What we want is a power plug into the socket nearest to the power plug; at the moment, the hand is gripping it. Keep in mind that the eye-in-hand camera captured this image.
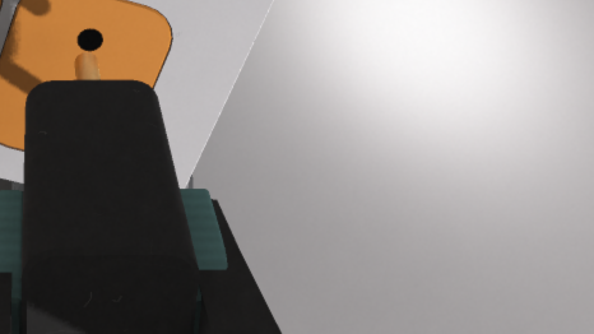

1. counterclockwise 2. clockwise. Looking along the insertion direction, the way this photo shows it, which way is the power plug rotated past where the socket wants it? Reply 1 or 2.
1
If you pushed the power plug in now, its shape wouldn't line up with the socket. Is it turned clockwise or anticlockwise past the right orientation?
It's turned anticlockwise past it.
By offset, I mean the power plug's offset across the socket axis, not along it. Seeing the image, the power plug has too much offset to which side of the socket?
The right
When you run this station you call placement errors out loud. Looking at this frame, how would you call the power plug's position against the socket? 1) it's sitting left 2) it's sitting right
2
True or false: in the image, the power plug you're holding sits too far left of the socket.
False
